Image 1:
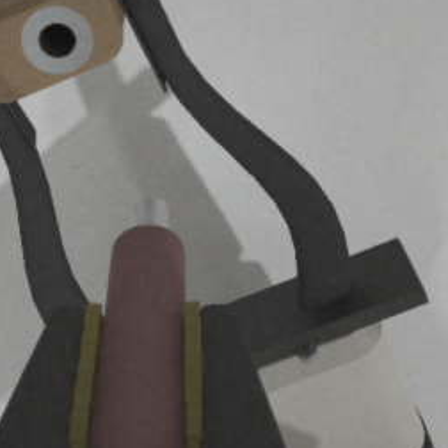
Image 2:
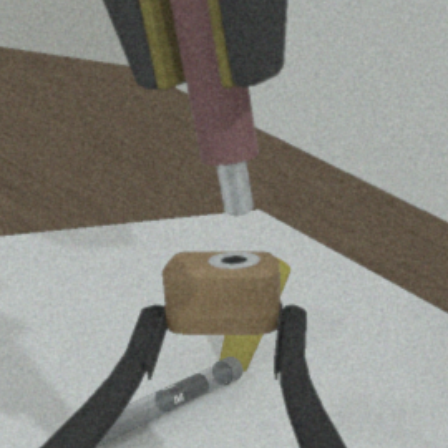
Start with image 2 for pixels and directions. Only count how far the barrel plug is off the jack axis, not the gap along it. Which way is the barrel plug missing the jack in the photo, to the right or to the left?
It's missing it to the right.

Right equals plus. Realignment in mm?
-1.7 mm

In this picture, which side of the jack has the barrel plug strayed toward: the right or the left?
It has strayed toward the right.

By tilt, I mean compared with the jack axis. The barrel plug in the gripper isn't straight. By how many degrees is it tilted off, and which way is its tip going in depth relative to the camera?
4°, tip away from the camera

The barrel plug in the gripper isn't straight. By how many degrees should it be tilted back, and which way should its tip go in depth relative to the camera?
4°, tip toward the camera

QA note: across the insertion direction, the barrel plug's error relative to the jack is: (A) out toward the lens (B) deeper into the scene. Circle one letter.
A

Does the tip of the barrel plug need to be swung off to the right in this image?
No.

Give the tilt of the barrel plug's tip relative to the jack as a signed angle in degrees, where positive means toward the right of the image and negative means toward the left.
+6°
